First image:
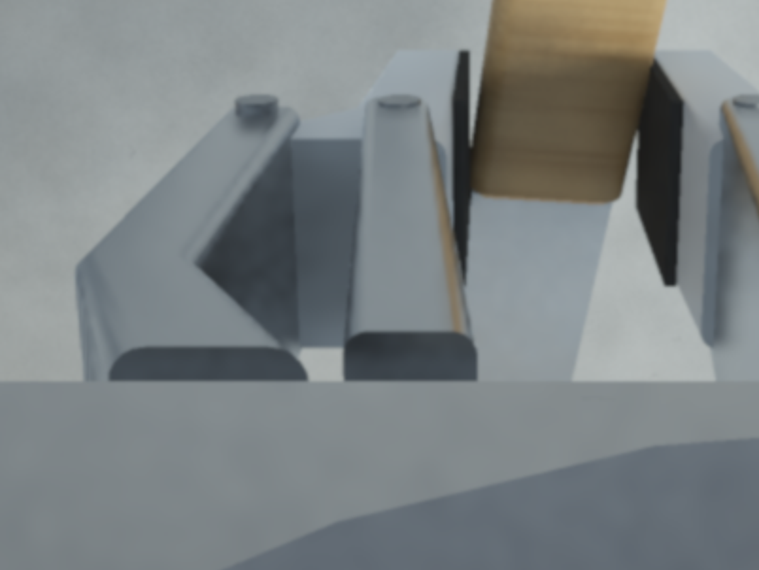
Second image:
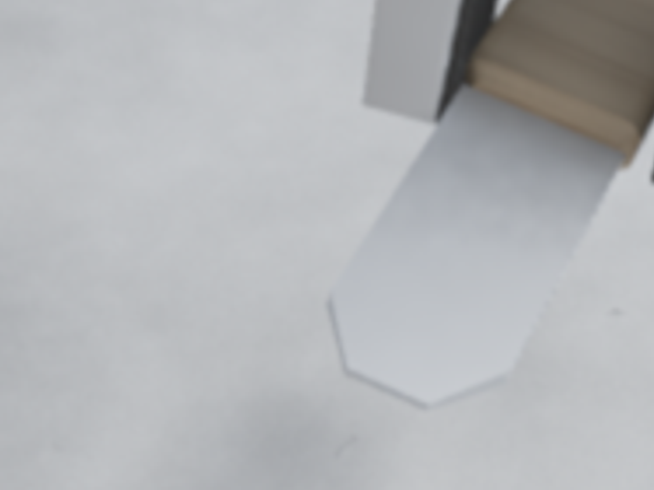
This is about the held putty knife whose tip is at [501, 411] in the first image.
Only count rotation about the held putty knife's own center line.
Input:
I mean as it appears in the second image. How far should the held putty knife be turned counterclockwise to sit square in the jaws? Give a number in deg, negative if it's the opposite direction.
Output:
4
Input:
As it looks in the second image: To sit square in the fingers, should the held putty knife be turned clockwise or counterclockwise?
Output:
counterclockwise
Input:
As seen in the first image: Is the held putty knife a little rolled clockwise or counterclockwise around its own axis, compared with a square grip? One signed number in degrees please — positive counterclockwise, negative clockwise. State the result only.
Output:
4
